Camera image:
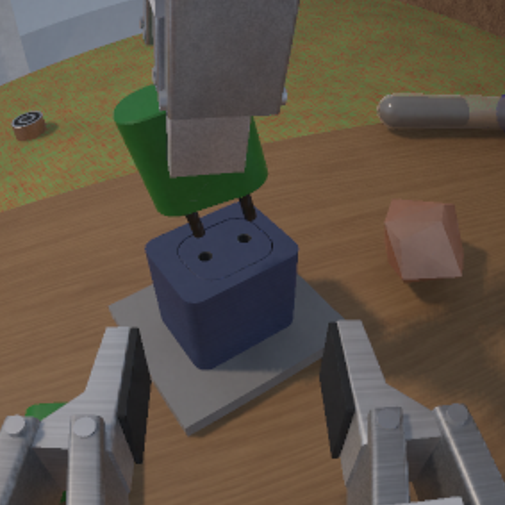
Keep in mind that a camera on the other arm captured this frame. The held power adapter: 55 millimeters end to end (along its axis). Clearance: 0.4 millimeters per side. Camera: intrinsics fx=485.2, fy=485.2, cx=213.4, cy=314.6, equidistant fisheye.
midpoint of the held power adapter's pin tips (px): (225, 226)
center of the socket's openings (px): (225, 247)
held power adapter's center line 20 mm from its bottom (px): (209, 182)
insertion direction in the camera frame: [0.07, 0.63, 0.77]
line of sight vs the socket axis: 47.5 degrees
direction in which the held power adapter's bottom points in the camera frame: [0.27, 0.59, 0.76]
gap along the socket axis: 24.8 mm
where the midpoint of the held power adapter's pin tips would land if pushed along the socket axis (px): (228, 274)
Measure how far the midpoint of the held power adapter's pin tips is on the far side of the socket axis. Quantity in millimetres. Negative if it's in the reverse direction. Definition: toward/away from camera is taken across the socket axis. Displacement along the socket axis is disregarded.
-16.1
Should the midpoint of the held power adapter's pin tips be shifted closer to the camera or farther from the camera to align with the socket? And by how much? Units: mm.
farther, 16.1 mm
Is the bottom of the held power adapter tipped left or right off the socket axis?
right
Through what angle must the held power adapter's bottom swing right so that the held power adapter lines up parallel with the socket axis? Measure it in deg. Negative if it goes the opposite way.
-11.8
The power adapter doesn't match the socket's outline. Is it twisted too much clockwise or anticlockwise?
clockwise
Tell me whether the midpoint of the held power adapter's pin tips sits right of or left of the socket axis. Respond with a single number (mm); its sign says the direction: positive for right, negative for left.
0.7
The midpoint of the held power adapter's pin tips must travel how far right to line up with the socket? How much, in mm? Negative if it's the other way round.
-0.7
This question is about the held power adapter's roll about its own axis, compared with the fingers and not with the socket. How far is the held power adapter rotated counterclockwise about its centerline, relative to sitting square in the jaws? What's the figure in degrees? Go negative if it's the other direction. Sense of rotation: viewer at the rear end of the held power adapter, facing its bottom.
-1.2
